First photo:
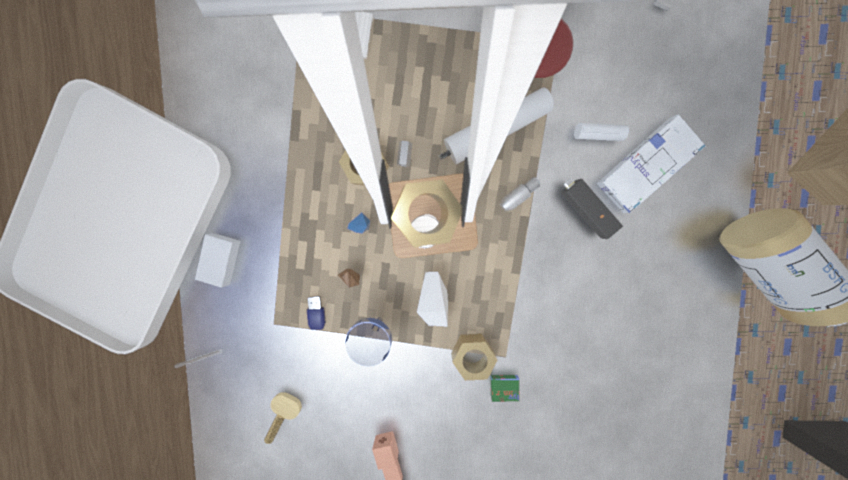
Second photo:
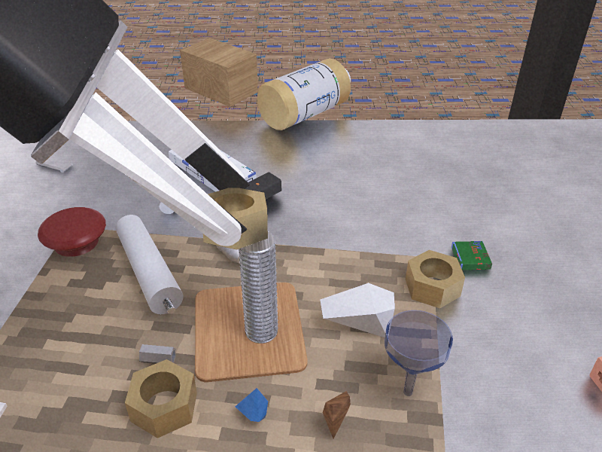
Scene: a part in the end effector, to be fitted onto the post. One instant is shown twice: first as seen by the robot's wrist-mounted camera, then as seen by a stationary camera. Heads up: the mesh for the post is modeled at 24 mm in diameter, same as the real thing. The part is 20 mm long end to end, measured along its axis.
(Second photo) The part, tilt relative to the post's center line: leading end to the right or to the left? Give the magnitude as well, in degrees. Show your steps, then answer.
Leading end at (235,231)
20 mm back along its center line: (233,202)
If it were straight, that would be at (233,205)
The difference has a component of 0.8 px to the right
At about 1.68 px/mm, that's 0.8 / 1.68 = 0.5 mm
Its rear end leans asin(0.5 / 20) = 1° that way, so its leading end points to the left
Answer: Left, 1 degree
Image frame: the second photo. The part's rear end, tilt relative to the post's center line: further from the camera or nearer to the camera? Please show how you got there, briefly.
If it were straight, the part would be seen about 51° from end-on
It's seen about 61° from end-on
Its rear end leans 61 - 51 = 10° further from the camera, so its leading end points nearer to the camera
Answer: Further
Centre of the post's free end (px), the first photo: (425,231)
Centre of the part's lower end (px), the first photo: (423,213)
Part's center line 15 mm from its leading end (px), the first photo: (427,213)
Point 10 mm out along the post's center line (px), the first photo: (424,232)
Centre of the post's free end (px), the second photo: (256,240)
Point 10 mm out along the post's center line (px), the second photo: (255,227)
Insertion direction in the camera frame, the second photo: [0.00, 0.78, 0.63]
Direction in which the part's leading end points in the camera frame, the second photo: [-0.01, 0.88, 0.48]
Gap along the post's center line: 7.6 mm
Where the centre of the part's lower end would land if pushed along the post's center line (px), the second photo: (236,241)
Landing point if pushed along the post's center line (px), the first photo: (423,213)
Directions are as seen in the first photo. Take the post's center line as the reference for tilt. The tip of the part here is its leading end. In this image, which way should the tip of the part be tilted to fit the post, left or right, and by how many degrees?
Right, 11 degrees
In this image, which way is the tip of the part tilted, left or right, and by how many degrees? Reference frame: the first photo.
Left, 11 degrees
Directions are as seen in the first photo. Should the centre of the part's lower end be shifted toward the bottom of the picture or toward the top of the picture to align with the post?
Down
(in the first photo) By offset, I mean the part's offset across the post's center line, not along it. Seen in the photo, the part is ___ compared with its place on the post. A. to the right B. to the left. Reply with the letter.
B
